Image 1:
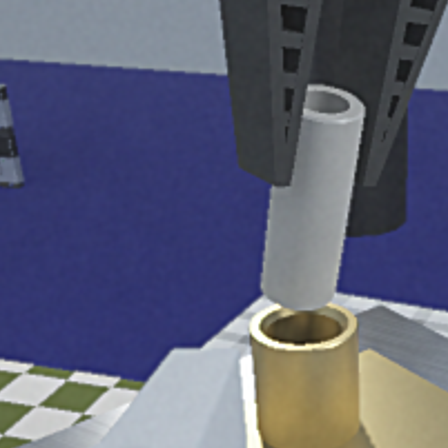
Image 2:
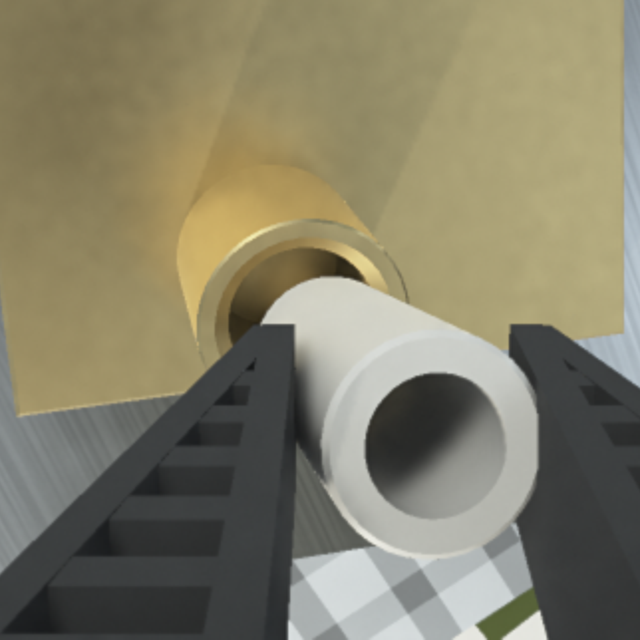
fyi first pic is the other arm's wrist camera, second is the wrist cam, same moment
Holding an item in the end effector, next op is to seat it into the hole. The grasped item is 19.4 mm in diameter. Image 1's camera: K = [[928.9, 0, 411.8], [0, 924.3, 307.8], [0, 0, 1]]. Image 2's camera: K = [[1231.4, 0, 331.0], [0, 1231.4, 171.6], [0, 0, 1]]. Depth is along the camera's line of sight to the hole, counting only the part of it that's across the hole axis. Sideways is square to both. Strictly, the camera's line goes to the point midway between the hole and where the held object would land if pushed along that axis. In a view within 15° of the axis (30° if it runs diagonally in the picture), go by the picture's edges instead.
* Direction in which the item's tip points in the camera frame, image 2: [-0.17, 0.00, 0.99]
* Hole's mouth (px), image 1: [303, 323]
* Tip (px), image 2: [330, 353]
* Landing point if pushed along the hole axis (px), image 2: [314, 323]

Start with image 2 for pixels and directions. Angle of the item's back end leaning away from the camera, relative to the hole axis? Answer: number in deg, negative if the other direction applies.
-12.9

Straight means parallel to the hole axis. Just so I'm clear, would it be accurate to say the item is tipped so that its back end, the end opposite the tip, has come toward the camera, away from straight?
Yes
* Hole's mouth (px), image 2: [305, 324]
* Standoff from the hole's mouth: 11.0 mm
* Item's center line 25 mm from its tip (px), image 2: [369, 387]
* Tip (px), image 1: [298, 288]
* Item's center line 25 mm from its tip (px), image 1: [309, 207]
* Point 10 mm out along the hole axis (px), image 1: [302, 290]
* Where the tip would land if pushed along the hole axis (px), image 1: [300, 325]
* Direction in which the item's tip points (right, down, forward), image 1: [-0.18, 0.80, 0.58]
